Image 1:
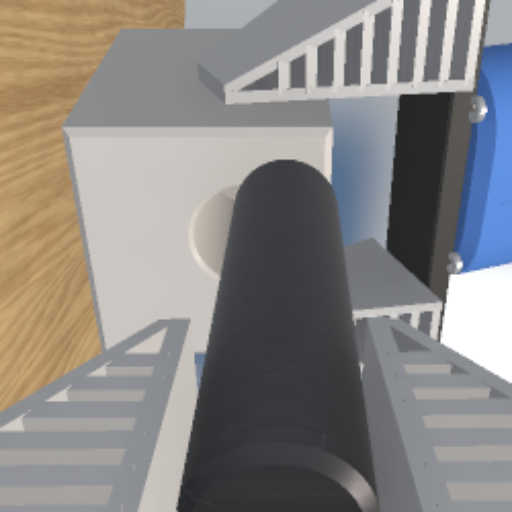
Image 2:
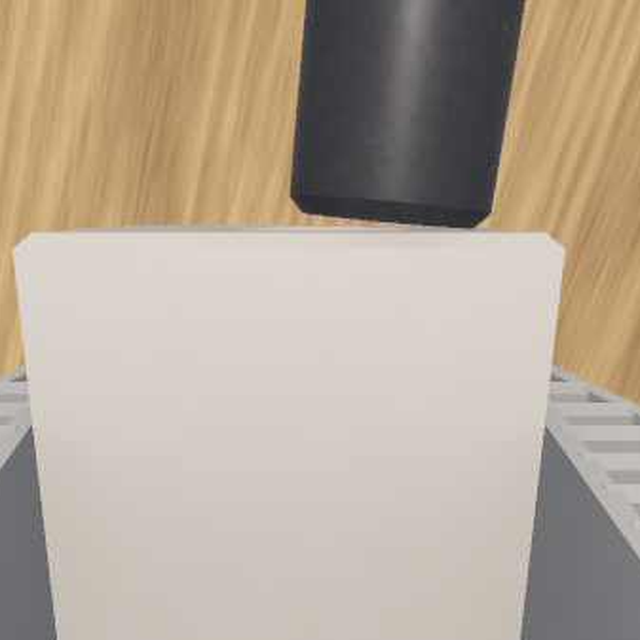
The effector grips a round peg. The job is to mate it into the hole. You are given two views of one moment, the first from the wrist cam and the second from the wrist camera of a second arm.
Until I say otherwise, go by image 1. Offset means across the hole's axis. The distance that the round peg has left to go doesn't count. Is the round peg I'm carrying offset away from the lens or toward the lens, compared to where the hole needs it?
It's offset toward the lens.
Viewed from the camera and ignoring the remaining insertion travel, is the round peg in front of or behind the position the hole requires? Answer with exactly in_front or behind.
in_front
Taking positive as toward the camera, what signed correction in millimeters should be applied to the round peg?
-6.2 mm
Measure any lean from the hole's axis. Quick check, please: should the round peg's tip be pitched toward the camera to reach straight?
Yes
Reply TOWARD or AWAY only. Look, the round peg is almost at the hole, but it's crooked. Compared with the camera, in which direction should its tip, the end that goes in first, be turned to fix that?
TOWARD
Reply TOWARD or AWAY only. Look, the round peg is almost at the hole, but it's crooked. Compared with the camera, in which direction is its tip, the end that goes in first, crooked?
AWAY
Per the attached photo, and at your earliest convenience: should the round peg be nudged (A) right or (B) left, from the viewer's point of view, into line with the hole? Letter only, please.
B
